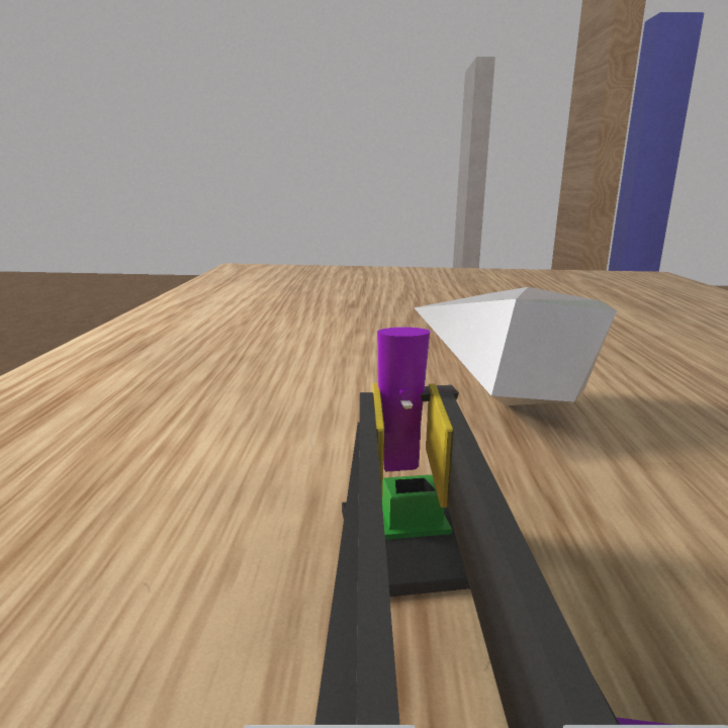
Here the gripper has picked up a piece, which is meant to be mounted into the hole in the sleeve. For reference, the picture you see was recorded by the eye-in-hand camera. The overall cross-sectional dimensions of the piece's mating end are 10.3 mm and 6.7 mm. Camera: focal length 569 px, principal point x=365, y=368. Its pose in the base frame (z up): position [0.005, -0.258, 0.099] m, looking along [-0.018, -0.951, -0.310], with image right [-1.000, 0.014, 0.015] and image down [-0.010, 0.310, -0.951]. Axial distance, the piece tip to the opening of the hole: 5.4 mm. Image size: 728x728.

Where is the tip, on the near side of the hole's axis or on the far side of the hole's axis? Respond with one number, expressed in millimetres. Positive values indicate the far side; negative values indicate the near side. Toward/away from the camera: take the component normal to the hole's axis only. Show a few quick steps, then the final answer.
Tip at x=398, y=466, hole at x=412, y=485
Gap along the axis ≈ 5.4 mm
Pushed straight in, it lands at x=397, y=482
Its miss has a component of 1.8 px to the far side
Scale that way ≈ 1.71 px/mm
Offset = 1.8 / 1.71 = 1.1 mm
Answer: +1.1
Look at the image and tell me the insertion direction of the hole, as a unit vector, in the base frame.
[0.00, 0.00, -1.00]
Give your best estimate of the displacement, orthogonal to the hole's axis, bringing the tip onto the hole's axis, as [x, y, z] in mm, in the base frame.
[-4.3, 1.5, 0.0]
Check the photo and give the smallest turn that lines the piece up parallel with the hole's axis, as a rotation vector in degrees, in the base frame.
[0, 0, 0]
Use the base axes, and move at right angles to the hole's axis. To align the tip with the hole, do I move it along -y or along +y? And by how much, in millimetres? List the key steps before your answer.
Move right ≈ 4.4 mm, along [-0.99, 0.10, 0.00]
Move to the far side ≈ -1.0 mm, along [-0.10, -0.99, 0.00]
y: 4.4 × 0.1 + -1.0 × -0.99 = 1.4 mm
Answer: +y, 1.4 mm
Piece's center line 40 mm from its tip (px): x=403, y=332
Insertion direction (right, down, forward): [-0.02, 0.95, 0.31]
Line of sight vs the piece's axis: 62 deg
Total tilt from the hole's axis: 0 deg
